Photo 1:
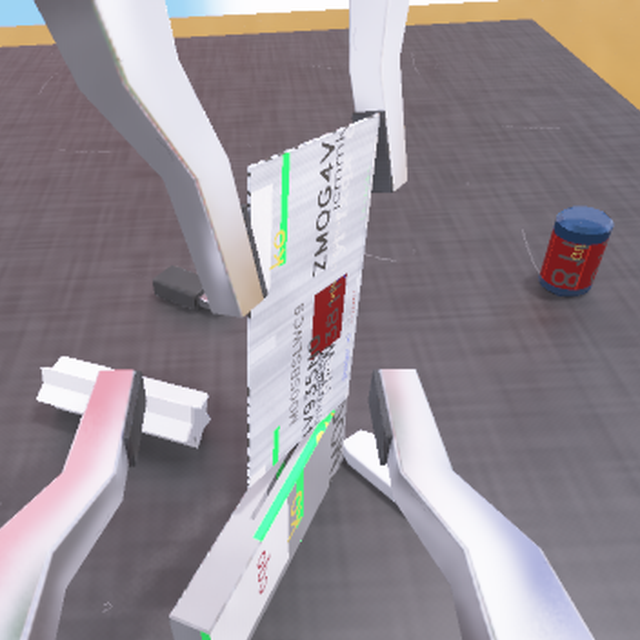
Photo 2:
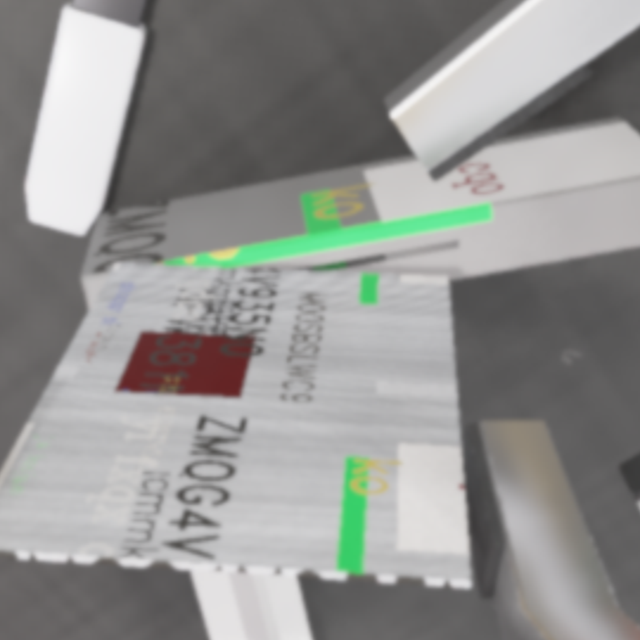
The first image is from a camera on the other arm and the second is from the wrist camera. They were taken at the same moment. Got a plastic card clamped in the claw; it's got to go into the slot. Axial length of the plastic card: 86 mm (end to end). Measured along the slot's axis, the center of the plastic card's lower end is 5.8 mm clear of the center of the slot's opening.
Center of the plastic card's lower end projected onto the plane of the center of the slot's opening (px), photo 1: (301, 451)
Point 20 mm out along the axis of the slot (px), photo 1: (289, 406)
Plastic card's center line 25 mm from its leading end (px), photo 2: (265, 333)

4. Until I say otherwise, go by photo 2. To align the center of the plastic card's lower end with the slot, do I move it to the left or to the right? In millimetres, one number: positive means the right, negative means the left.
2.6

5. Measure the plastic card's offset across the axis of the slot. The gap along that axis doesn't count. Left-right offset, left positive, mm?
2.6 mm
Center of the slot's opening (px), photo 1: (290, 454)

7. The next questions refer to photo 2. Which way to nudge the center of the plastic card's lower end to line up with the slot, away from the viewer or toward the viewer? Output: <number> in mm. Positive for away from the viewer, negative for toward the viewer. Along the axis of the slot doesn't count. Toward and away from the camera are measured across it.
2.7

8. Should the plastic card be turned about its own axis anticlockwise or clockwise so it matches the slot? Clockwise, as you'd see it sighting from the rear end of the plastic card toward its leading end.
Anticlockwise
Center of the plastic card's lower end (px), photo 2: (279, 271)
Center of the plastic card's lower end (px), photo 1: (301, 438)
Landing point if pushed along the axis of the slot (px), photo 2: (278, 260)
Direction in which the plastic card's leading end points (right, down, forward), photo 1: [-0.02, 0.78, 0.62]
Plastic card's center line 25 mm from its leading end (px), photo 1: (306, 368)

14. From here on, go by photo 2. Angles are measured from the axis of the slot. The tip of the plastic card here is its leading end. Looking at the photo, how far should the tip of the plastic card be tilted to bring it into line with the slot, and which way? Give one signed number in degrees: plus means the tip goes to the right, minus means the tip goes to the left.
-7°

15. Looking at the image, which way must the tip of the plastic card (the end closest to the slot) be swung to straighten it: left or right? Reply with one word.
left
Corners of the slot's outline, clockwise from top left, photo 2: (140, 296), (452, 240), (453, 249), (142, 304)
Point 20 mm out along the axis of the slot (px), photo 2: (302, 317)
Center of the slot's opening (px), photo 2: (295, 273)
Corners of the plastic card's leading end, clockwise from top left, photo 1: (250, 484), (343, 398), (345, 399), (252, 485)

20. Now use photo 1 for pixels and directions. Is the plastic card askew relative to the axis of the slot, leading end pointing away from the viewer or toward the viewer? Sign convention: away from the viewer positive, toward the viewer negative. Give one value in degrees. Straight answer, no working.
-7

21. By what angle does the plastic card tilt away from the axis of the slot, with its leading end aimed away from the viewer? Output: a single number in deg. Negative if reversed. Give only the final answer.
-7
